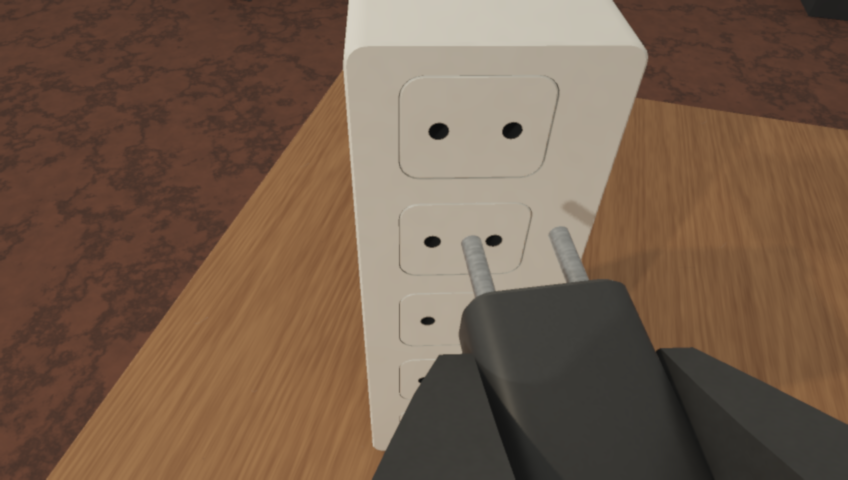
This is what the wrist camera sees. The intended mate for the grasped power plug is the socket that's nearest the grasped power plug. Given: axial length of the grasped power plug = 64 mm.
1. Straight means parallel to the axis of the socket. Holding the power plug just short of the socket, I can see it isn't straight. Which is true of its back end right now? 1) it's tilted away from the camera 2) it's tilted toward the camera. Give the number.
1
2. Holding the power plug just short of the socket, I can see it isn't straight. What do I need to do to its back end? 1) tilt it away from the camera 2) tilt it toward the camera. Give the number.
2
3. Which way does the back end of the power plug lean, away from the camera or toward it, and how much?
Away from the camera, 7 degrees.
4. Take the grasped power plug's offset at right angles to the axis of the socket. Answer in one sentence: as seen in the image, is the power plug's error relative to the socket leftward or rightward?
Its error is rightward.
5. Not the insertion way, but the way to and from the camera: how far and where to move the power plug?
1.5 mm closer to the camera
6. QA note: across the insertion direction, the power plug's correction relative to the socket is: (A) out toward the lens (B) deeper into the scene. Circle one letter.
A
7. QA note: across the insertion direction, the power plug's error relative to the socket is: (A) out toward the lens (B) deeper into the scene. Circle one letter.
B
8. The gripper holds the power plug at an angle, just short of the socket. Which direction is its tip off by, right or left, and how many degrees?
Left, 4 degrees
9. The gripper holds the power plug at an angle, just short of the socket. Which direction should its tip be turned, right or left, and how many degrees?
Right, 4 degrees
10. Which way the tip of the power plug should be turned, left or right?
It should be turned to the right.
